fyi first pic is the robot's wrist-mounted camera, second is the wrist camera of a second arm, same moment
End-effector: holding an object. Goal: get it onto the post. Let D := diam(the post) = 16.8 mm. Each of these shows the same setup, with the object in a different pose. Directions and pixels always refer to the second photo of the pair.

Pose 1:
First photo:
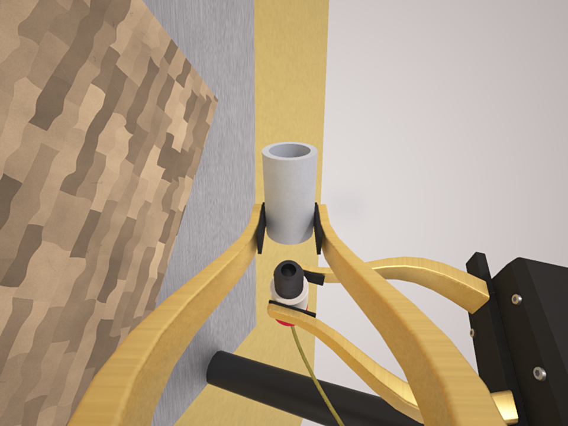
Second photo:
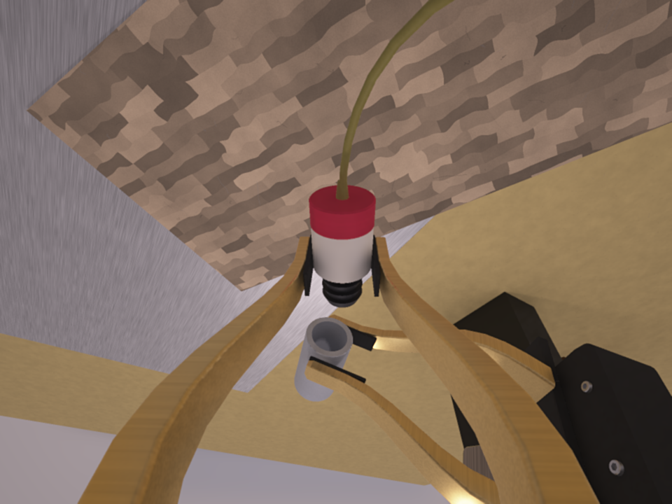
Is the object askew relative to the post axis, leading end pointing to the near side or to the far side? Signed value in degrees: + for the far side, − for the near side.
-4
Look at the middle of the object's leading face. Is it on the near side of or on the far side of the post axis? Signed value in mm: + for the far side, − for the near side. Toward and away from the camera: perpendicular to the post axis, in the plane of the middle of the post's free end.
1
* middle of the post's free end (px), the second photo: (342, 296)

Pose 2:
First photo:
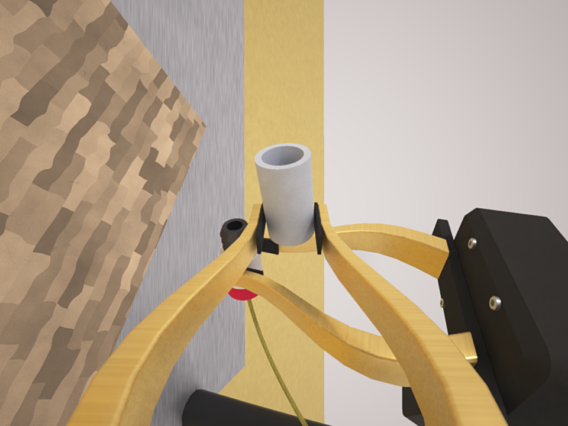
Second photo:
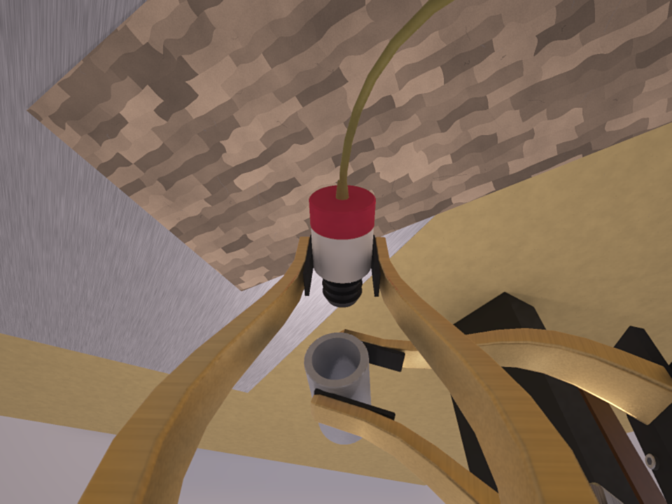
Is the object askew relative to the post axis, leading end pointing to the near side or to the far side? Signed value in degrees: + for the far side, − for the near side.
-2
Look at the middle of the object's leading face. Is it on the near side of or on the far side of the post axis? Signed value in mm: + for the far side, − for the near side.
-30
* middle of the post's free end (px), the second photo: (342, 296)
